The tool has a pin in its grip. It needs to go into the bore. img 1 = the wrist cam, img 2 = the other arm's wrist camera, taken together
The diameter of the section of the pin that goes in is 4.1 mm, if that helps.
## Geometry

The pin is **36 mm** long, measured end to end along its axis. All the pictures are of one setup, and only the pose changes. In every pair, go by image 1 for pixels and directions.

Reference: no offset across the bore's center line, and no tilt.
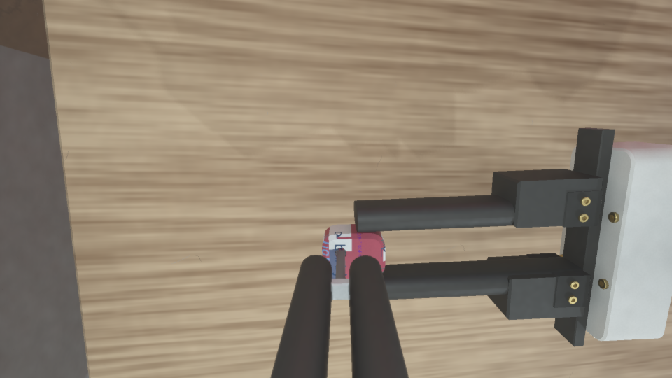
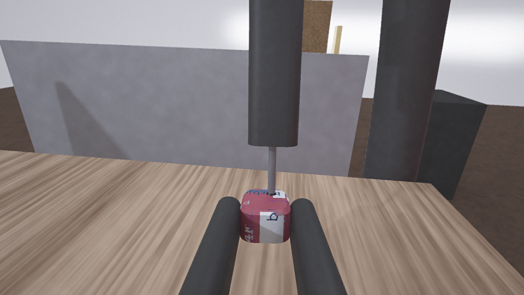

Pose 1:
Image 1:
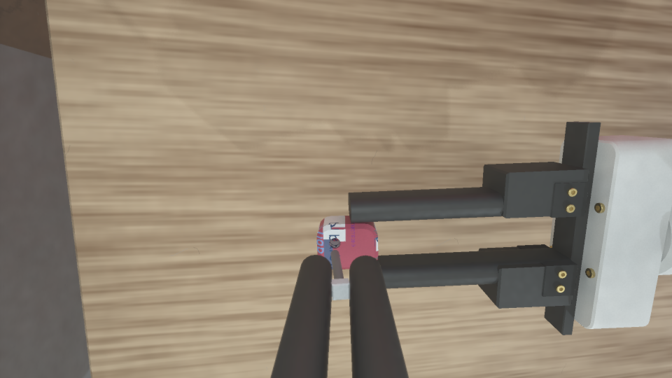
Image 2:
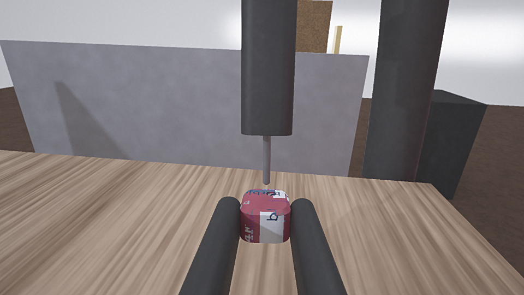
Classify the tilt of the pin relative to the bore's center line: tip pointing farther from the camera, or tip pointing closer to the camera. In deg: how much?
0°
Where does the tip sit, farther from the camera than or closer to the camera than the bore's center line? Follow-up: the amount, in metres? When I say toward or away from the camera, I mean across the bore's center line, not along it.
Farther, 0.0028 m

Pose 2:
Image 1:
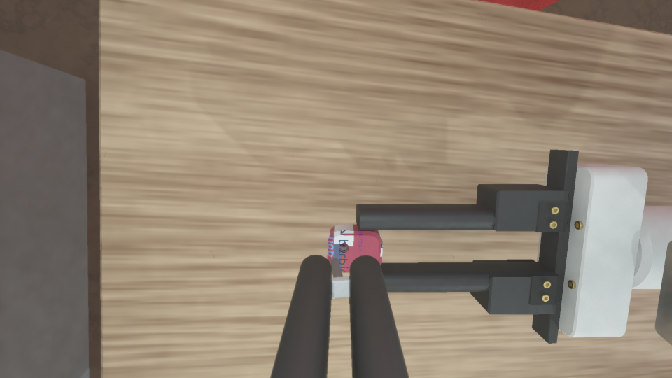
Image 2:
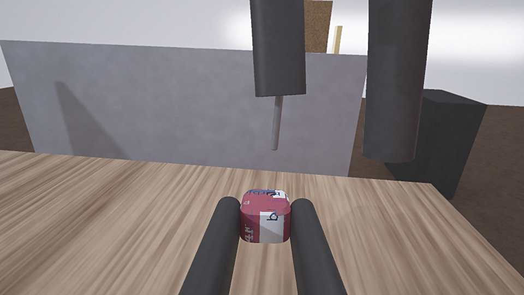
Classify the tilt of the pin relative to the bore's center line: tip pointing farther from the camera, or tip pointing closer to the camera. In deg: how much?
Farther, 4°
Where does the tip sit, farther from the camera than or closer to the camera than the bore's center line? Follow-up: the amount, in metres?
Closer, 0.0008 m
